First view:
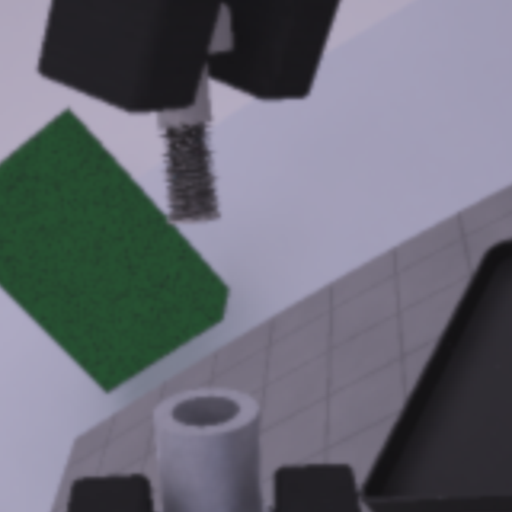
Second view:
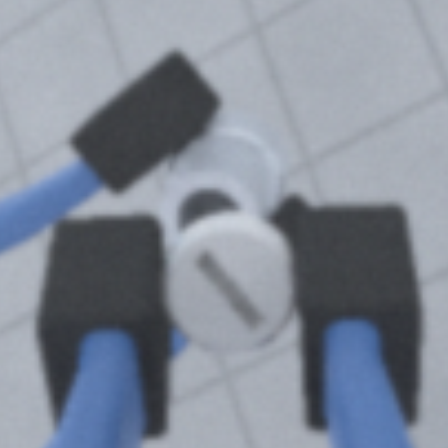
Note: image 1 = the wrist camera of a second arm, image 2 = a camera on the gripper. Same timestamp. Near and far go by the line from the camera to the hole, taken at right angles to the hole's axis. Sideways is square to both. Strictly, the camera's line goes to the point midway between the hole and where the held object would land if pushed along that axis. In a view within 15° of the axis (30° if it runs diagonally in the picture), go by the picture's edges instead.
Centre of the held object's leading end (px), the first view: (194, 220)
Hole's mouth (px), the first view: (205, 410)
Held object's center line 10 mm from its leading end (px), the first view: (185, 130)
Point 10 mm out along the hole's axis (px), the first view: (200, 326)
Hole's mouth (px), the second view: (209, 219)
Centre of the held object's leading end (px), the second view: (236, 238)
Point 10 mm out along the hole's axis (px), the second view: (197, 247)
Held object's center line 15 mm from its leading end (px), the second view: (232, 269)
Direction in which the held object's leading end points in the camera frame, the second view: [-0.03, -0.33, 0.94]
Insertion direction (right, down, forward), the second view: [0.06, -0.45, 0.89]
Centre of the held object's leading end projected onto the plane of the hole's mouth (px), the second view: (255, 183)
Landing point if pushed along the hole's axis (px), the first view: (205, 384)
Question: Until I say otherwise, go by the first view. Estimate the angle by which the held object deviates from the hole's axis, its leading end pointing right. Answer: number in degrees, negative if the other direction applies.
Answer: 2.4
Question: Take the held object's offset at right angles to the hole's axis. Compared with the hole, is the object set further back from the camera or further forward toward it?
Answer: Further back
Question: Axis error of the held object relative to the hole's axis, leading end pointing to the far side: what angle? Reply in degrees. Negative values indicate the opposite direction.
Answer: -9.0
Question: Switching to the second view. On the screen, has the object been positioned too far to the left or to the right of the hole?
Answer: It has been positioned too far to the right.
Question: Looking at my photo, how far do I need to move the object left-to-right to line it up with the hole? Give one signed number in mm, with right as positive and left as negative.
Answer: -3 mm
